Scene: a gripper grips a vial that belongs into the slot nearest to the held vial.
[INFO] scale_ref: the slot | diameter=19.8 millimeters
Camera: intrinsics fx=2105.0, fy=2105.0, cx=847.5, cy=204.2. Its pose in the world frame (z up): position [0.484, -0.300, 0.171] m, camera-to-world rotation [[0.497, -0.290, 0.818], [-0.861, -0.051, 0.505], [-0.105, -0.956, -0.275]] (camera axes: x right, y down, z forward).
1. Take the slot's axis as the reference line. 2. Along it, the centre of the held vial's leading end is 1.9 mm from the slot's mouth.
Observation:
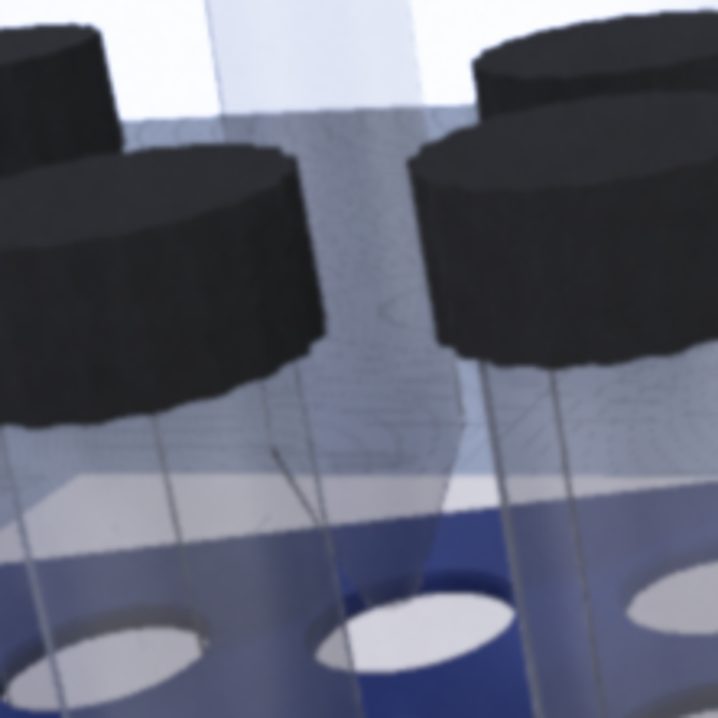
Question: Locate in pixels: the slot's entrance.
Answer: (413, 618)
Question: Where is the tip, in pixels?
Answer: (392, 601)
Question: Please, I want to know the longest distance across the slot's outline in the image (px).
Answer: 206 px
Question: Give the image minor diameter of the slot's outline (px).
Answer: 86 px
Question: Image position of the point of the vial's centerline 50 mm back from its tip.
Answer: (321, 95)
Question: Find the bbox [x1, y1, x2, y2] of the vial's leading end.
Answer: [368, 592, 416, 609]
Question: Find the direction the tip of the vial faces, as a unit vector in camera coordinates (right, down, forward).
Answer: [0.10, 0.98, 0.16]
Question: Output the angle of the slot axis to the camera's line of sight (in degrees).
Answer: 65°
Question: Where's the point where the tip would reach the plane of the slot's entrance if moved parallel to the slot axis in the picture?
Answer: (395, 618)
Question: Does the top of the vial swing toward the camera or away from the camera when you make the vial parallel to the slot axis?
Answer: Toward
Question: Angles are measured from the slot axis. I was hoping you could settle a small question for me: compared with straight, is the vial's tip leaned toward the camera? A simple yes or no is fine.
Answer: Yes
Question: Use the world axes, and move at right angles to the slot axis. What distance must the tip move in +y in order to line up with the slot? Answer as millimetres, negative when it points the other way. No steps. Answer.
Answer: -2
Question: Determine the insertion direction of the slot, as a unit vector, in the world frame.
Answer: [0.00, 0.00, -1.00]
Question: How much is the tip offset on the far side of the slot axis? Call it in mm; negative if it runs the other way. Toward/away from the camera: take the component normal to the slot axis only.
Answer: 1
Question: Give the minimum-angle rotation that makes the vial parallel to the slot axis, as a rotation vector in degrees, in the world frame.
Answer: [3, -6, 0]
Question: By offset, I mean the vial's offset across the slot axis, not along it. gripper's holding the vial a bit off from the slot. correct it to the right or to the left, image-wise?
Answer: to the right
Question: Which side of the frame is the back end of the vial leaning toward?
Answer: Right
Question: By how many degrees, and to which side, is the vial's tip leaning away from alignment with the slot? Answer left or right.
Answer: 2 degrees, left
